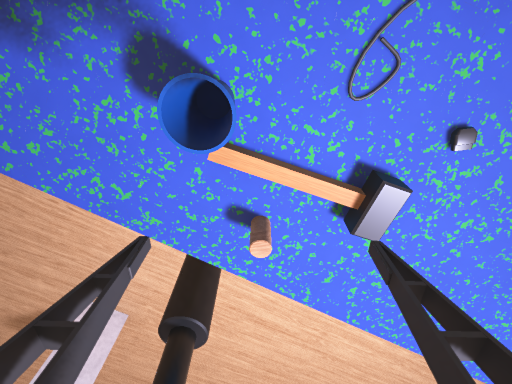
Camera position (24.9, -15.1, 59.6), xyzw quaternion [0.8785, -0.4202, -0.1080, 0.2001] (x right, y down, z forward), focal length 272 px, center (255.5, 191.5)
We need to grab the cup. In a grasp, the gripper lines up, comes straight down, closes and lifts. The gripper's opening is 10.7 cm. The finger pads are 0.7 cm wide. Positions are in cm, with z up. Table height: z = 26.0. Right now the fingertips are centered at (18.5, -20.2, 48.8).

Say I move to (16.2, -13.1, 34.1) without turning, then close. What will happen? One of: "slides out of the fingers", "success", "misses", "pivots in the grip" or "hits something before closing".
success

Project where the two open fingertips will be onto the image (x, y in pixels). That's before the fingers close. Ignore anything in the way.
(130, 123) and (244, 125)
